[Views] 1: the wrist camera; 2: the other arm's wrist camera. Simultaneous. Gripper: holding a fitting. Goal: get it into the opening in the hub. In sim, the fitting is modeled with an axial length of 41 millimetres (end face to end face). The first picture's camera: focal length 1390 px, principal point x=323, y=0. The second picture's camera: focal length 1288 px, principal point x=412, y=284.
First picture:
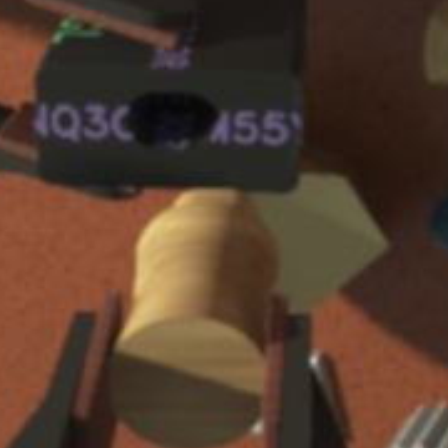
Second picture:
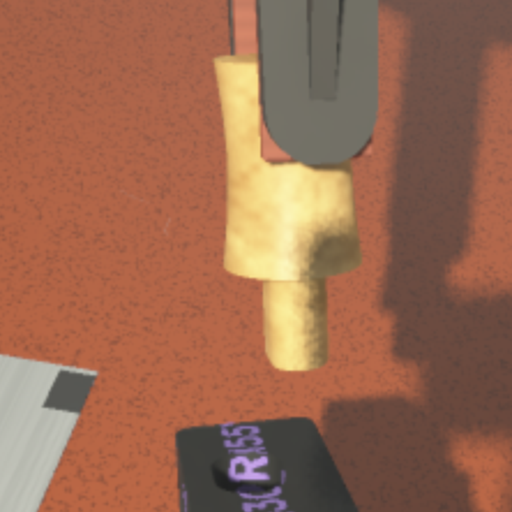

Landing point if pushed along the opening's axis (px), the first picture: x=223, y=170
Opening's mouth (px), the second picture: x=248, y=471
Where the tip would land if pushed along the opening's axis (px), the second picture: x=299, y=445
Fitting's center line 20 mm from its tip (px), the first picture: x=204, y=287
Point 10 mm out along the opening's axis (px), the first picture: x=164, y=150

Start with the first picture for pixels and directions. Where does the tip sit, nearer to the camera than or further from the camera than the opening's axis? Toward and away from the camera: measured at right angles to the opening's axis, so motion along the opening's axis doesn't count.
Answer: Further

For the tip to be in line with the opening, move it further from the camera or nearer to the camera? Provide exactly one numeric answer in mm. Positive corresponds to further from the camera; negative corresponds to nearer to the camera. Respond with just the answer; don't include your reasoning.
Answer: -7

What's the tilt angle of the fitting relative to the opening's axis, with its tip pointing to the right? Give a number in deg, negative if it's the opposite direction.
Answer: 0
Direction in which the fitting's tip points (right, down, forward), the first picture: [0.01, -0.35, 0.94]
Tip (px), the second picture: x=296, y=357

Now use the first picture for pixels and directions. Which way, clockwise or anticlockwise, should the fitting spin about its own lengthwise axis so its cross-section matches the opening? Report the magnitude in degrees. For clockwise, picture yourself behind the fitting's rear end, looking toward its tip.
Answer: 2 degrees clockwise
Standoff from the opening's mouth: 13 mm
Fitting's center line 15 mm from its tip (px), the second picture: x=293, y=252
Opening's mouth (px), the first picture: x=172, y=121
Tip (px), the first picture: x=216, y=212
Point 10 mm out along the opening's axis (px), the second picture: x=245, y=401

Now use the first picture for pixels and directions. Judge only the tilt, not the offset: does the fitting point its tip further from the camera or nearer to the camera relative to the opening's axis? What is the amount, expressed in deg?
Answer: 0 degrees

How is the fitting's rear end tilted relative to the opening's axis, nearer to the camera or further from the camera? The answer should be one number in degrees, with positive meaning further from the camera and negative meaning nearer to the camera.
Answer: 0

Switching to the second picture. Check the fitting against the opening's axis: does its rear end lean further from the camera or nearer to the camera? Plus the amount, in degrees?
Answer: 0 degrees
